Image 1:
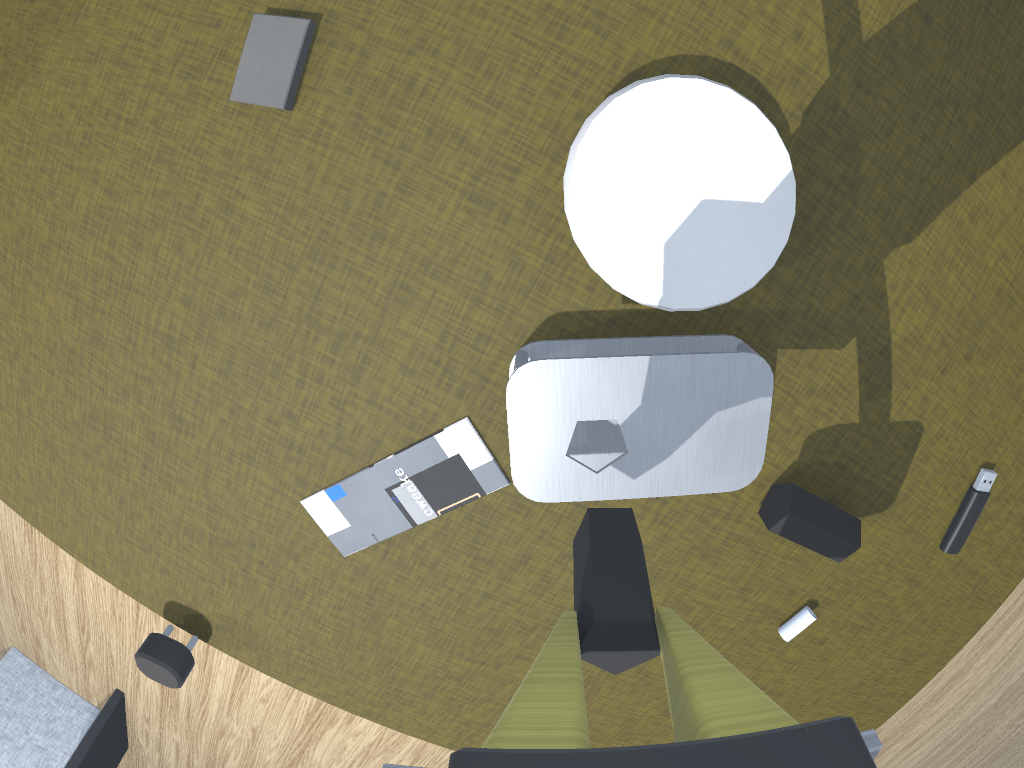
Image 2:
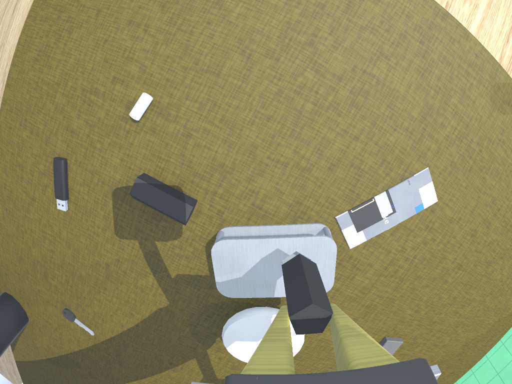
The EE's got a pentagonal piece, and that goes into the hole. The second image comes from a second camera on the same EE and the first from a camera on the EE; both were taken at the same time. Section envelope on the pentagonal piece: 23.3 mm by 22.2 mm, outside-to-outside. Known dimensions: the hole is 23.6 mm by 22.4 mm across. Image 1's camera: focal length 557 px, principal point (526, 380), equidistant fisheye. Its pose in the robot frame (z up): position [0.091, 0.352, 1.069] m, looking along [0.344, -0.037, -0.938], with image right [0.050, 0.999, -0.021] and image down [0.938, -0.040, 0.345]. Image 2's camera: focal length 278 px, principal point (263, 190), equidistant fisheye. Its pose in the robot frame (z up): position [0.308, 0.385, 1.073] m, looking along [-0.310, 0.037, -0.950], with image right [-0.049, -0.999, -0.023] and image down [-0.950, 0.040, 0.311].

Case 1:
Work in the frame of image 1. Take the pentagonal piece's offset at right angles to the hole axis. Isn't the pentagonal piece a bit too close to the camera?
No
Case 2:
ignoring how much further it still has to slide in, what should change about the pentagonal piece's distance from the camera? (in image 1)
make it closer
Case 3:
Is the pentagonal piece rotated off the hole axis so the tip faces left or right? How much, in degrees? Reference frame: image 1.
Right, 2°
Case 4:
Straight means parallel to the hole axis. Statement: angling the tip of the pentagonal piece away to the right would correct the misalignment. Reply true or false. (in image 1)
false
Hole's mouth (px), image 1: (597, 444)
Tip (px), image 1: (608, 532)
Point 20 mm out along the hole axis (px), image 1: (602, 471)
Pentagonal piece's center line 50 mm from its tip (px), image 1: (619, 644)
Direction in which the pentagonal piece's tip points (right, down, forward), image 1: [0.06, -0.37, 0.93]
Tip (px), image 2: (298, 269)
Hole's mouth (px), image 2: (296, 264)
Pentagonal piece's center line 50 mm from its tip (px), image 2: (310, 319)
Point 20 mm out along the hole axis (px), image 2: (298, 279)
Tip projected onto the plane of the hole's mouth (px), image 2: (295, 246)
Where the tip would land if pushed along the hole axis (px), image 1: (599, 484)
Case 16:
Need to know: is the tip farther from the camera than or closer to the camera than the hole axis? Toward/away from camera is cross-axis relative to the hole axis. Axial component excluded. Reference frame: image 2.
Closer
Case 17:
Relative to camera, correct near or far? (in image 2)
Far
